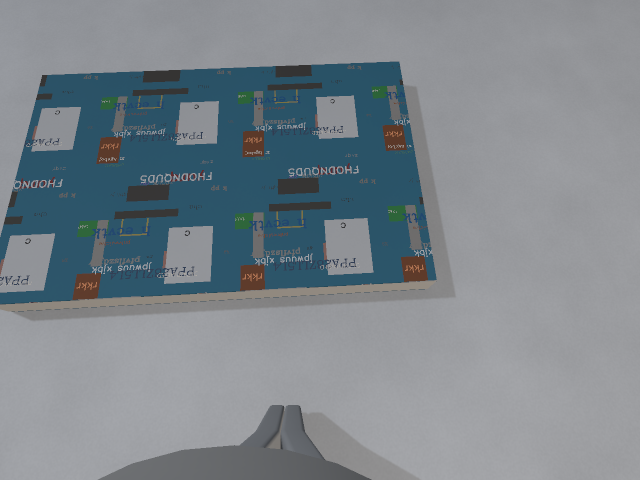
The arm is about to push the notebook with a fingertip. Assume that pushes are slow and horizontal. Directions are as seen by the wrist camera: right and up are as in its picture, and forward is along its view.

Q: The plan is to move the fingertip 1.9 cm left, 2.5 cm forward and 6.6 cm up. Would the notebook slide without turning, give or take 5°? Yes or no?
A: Yes

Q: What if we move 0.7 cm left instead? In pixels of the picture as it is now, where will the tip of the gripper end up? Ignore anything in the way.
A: (261, 438)

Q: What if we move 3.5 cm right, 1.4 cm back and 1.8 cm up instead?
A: (405, 400)
